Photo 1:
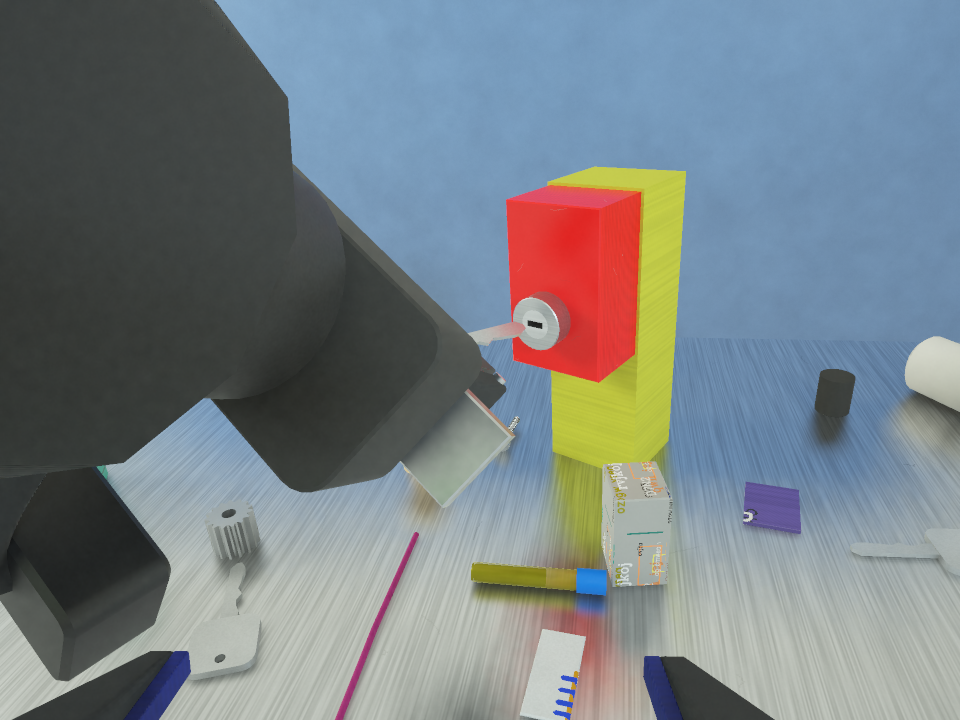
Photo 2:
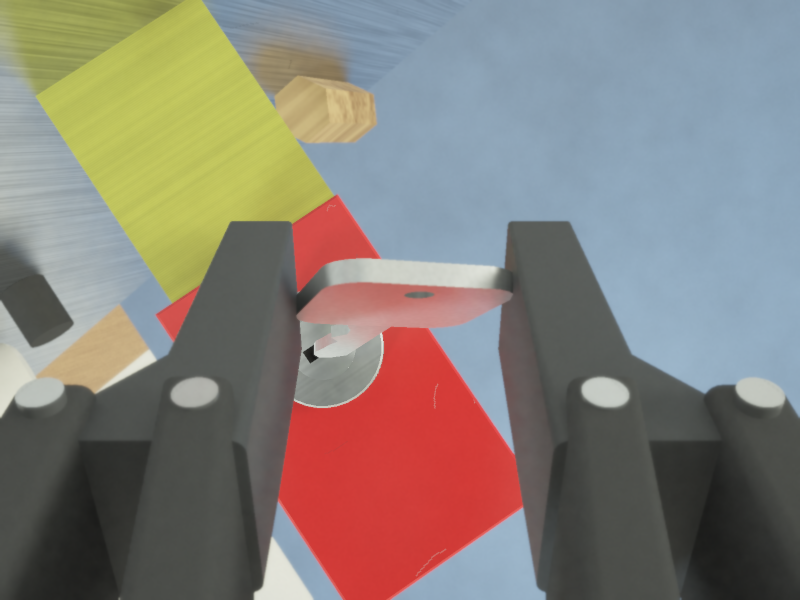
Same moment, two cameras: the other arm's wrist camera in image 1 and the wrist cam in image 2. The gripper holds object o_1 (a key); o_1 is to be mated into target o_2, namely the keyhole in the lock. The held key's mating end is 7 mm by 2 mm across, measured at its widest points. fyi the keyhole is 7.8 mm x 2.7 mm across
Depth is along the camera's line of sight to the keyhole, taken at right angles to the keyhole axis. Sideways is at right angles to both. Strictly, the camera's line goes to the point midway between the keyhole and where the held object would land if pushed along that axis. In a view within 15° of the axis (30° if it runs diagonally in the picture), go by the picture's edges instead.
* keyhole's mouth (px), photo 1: (535,324)
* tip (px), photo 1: (523,327)
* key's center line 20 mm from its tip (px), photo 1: (484,338)
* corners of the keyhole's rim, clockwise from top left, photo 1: (527,319), (542,323), (542,329), (527,325)
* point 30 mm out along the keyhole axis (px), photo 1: (493,349)
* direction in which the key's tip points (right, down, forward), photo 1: [0.84, -0.23, 0.49]
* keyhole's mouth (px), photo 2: (322,346)
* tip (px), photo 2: (324,352)
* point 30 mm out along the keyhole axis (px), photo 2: (309,342)
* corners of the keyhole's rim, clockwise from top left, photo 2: (302,352), (335,330), (343,341), (310,363)
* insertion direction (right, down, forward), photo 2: [-0.01, 0.08, 1.00]
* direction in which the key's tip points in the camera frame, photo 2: [-0.31, 0.22, 0.92]
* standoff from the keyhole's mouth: 8 mm
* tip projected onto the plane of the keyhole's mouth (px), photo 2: (327,353)
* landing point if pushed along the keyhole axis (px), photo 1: (534,321)
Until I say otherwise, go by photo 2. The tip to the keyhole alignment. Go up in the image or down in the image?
up
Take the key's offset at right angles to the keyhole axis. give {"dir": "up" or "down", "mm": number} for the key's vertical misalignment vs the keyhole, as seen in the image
{"dir": "down", "mm": 1}
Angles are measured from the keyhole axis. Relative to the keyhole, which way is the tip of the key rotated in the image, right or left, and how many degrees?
Left, 17 degrees
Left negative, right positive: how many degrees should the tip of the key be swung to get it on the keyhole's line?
17°
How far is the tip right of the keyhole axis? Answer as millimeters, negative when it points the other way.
1
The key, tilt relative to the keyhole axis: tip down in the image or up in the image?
down
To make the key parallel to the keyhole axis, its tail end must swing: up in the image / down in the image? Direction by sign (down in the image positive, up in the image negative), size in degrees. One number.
8
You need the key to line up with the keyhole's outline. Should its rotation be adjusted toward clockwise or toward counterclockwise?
It should be adjusted toward counterclockwise.
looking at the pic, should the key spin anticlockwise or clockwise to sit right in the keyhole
anticlockwise
